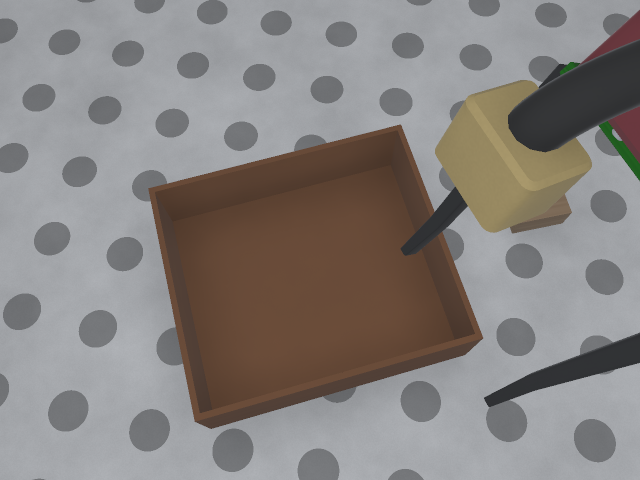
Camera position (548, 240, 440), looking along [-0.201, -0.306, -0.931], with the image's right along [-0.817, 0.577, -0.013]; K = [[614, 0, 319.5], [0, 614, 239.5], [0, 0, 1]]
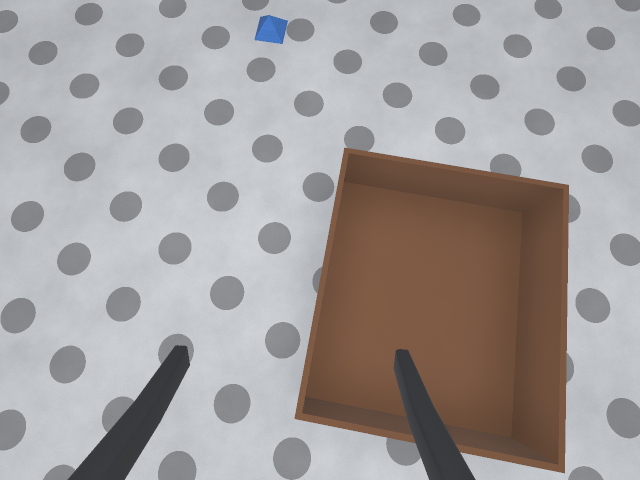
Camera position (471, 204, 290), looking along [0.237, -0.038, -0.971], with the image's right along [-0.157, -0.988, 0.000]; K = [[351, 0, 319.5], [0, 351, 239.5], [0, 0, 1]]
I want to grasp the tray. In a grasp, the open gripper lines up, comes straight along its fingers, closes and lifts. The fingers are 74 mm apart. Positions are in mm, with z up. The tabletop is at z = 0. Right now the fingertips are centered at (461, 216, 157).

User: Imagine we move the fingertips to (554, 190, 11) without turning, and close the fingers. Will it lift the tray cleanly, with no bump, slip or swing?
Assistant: Yes.

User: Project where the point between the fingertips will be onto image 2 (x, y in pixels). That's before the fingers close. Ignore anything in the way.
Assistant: (320, 221)

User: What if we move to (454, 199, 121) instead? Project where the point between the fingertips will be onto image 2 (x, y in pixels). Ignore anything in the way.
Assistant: (337, 362)

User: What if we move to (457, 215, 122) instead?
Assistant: (299, 360)

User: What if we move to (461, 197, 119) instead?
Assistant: (336, 344)

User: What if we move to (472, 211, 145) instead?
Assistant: (300, 324)

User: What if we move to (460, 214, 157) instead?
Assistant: (295, 362)

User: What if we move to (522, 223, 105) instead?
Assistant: (269, 236)

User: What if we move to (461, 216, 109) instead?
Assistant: (299, 349)

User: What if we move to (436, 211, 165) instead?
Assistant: (315, 439)
